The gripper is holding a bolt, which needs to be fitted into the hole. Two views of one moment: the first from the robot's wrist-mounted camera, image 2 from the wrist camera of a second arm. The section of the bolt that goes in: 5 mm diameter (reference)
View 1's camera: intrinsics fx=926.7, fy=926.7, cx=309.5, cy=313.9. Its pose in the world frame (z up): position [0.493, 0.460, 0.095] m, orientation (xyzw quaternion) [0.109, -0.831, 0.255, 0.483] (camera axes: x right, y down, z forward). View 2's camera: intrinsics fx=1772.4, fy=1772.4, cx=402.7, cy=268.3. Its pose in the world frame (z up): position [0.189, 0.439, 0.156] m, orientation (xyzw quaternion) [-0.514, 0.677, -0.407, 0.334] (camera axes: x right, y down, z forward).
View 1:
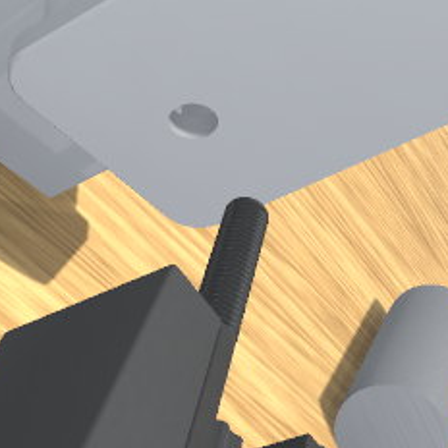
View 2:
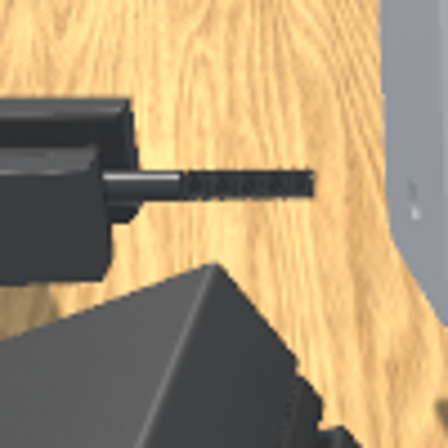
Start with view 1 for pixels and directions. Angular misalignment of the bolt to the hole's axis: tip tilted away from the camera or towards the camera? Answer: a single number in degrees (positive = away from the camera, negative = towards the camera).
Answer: 15.3
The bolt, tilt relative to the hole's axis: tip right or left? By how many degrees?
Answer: Right, 11.8°
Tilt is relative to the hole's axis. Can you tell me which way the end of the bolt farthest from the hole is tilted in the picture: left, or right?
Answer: Left
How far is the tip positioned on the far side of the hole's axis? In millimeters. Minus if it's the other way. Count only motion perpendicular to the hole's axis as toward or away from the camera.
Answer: -1.8
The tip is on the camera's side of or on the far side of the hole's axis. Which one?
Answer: Camera's side
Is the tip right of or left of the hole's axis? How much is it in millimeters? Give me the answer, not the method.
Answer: Right, 6.0 mm
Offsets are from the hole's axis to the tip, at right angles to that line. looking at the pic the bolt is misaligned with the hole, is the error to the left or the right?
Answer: to the right
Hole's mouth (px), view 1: (193, 121)
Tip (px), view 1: (247, 214)
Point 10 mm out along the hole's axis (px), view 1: (193, 186)
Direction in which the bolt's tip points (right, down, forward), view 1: [0.12, -0.67, 0.74]
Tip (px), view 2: (314, 183)
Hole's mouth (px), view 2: (413, 201)
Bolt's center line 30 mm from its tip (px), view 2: (114, 186)
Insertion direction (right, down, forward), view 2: [0.97, -0.14, 0.21]
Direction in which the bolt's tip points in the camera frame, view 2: [0.99, -0.01, -0.10]
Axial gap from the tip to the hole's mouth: 15.5 mm
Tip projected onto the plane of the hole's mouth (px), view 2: (415, 170)
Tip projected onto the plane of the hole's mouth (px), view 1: (243, 111)
